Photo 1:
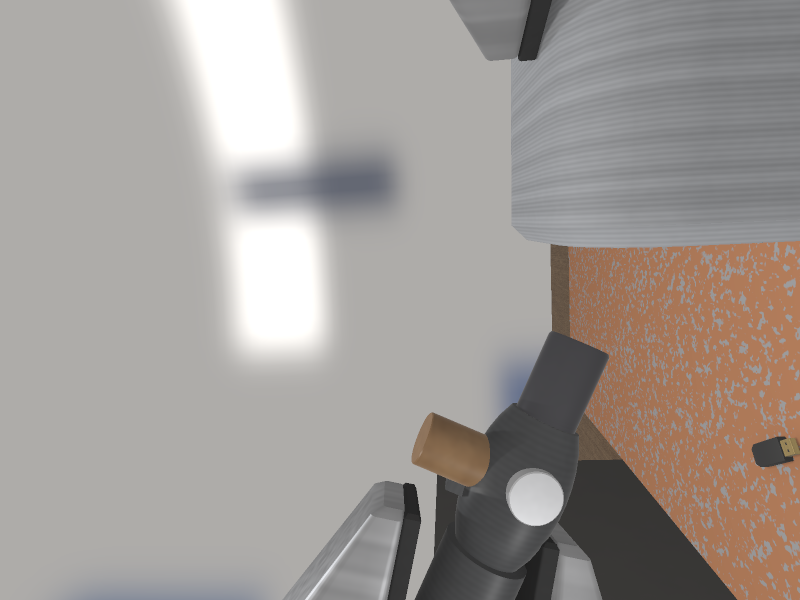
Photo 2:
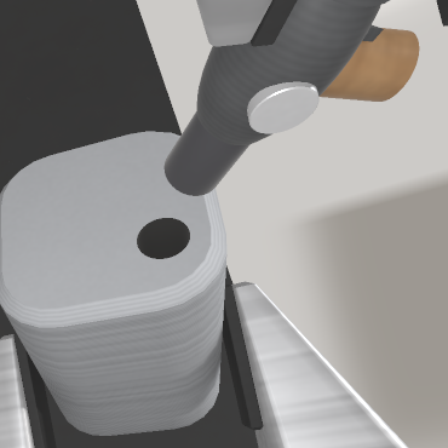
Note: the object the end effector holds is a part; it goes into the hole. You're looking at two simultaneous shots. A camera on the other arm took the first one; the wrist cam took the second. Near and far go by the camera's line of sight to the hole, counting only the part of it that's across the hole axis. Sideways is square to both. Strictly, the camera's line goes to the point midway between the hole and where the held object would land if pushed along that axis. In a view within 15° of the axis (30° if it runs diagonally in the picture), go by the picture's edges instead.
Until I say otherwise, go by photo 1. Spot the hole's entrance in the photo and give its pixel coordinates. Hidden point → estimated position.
(618, 242)
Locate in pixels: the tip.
(579, 342)
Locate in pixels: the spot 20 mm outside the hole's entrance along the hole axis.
(610, 454)
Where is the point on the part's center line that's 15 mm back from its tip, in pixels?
(512, 490)
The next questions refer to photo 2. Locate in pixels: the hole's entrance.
(163, 238)
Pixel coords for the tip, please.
(190, 173)
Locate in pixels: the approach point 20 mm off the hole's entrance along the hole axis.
(148, 90)
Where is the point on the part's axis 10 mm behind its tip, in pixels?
(247, 94)
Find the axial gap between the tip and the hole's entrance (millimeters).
8.9 mm
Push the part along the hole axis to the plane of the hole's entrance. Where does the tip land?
(191, 230)
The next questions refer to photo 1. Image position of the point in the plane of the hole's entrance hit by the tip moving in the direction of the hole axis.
(582, 244)
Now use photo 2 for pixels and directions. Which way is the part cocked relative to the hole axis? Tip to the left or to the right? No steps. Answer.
Left
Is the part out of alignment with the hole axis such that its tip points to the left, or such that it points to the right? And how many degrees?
Left, 26.8°
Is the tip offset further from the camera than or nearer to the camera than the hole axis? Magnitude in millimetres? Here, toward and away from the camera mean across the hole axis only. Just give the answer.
Further, 0.5 mm
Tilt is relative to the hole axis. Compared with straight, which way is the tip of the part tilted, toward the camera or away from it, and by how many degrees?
Away from the camera, 5.9°
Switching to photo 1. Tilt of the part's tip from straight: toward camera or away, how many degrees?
Away, 18.2°
